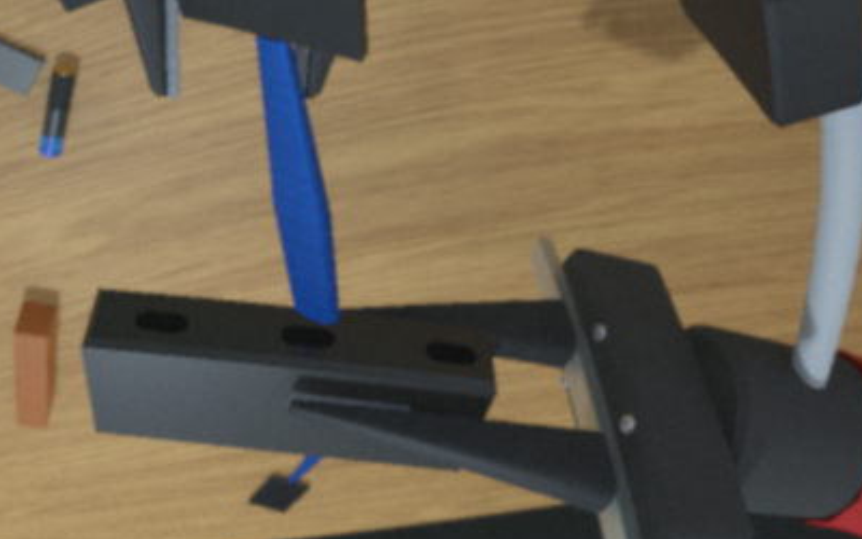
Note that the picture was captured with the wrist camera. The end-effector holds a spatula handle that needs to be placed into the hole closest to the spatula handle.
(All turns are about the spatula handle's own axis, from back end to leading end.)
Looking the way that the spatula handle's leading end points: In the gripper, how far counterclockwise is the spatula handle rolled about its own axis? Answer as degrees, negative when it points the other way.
-29

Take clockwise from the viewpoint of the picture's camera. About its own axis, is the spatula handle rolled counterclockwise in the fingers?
no

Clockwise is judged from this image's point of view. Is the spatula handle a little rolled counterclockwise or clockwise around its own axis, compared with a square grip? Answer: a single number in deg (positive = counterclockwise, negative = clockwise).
-29

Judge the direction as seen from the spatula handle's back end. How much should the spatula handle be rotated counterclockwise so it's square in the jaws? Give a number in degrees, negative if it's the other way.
+29
